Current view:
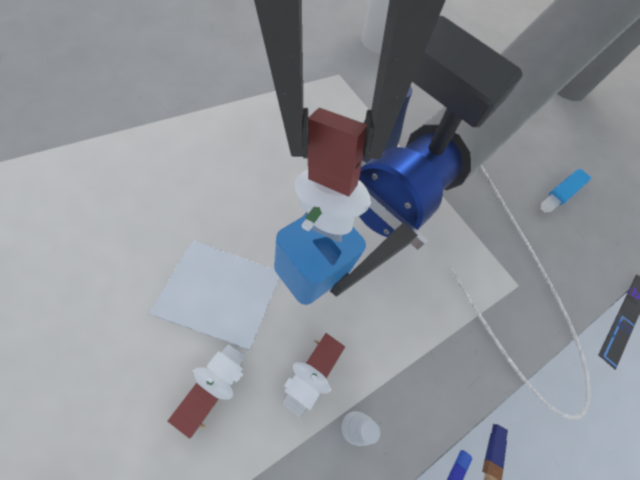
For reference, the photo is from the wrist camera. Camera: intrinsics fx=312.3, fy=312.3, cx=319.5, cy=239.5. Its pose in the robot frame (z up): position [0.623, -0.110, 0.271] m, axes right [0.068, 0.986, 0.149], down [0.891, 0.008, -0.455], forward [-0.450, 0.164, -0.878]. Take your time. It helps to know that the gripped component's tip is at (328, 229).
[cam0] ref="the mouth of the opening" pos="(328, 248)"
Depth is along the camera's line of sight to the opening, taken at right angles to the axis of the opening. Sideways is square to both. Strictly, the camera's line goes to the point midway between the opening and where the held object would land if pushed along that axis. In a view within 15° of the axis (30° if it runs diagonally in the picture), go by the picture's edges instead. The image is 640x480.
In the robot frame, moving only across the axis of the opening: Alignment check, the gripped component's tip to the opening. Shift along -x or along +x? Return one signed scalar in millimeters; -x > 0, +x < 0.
-2

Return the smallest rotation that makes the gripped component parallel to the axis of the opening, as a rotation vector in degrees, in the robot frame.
[-7, 9, 0]

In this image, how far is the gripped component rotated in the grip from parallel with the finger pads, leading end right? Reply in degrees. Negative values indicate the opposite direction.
0

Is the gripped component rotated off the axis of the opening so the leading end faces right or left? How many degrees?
10° right

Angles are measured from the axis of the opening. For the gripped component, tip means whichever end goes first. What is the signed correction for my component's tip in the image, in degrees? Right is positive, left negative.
-10°

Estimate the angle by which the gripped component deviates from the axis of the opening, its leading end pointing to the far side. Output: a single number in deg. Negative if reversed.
-6

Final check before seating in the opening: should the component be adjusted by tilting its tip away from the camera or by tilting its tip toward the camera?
It should be adjusted by tilting its tip 6° away from the camera.

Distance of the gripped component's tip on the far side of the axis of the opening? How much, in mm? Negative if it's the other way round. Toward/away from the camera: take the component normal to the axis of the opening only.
1

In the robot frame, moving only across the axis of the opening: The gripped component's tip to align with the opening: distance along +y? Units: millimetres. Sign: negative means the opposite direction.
3

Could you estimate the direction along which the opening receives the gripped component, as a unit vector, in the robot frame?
[-0.01, -0.01, -1.00]

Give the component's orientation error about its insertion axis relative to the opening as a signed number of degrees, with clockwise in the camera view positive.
-20°

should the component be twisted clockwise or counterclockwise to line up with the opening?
clockwise
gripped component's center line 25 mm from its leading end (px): (331, 197)
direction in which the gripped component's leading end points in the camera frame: [-0.02, 0.58, 0.81]
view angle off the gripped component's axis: 37°
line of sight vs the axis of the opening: 27°
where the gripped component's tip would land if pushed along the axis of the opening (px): (323, 245)
